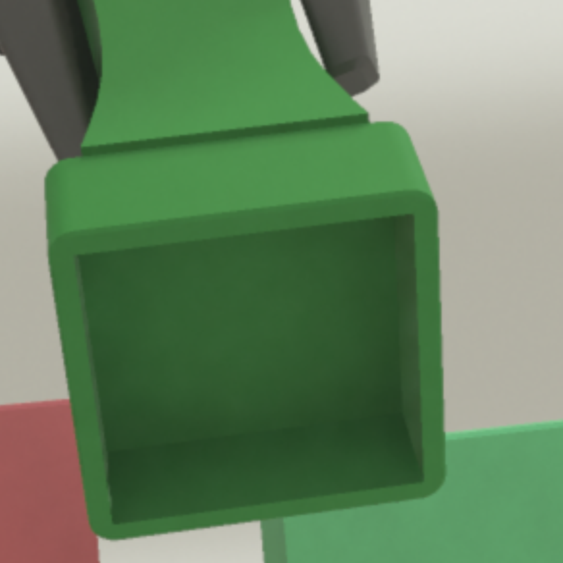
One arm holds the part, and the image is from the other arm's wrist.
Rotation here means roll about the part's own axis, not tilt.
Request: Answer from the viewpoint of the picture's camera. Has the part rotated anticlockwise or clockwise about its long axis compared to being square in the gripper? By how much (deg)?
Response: clockwise, 18 deg
